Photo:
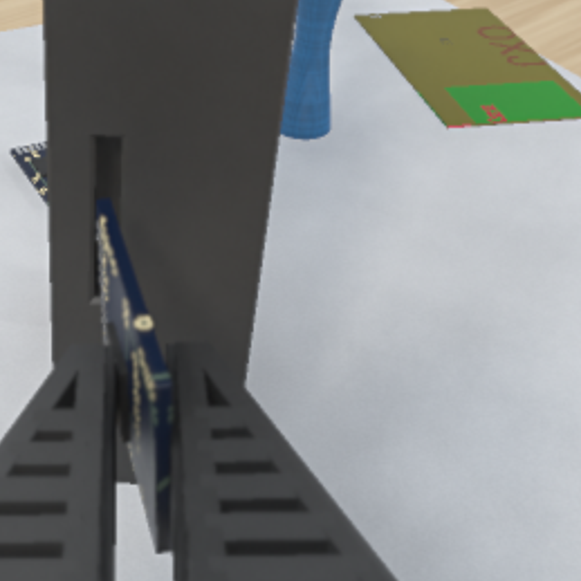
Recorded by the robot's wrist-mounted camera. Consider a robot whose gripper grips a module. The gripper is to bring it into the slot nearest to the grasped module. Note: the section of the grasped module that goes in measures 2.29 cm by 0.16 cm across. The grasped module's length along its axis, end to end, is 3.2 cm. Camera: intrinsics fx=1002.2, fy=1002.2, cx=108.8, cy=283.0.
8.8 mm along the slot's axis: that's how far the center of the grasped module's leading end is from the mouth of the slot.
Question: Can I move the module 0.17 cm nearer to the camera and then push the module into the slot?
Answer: Not yet. Tilt the module's back end 10° to the left and 3° further from the camera, pivoting on its leading end. Roll it 3° clockwise, as seen from its back end. Then make that move, and push it straight in.
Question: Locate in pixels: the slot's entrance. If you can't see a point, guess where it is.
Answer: (107, 225)
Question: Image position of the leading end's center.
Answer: (106, 279)
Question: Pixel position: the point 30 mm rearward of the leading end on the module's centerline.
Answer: (159, 461)
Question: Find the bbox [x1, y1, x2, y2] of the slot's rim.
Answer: [93, 139, 122, 300]
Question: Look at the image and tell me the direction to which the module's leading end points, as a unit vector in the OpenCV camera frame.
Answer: [-0.17, -0.58, 0.80]
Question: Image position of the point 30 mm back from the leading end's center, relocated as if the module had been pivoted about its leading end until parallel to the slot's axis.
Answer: (102, 473)
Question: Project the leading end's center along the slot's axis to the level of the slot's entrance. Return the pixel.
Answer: (107, 236)
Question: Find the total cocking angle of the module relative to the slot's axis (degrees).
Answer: 11°
